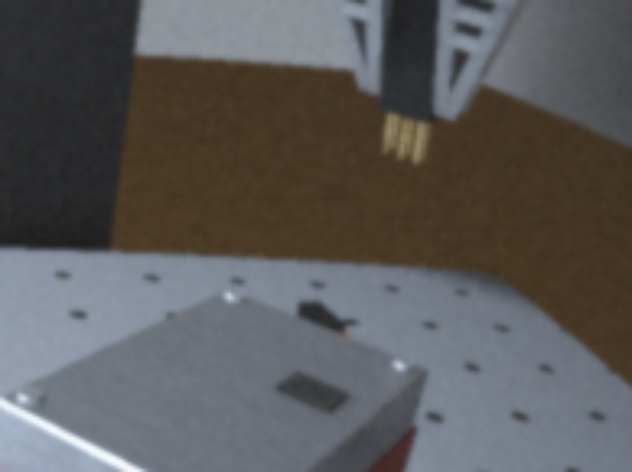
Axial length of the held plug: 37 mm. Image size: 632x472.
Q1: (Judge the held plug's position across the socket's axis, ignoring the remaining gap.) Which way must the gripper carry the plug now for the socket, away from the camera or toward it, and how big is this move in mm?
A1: Away from the camera, 4 mm.
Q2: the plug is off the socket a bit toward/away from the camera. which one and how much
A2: toward, 4 mm
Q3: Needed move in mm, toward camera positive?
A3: -4 mm
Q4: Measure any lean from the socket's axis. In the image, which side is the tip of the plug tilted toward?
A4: Right
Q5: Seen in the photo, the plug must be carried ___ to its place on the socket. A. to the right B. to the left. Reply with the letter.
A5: B
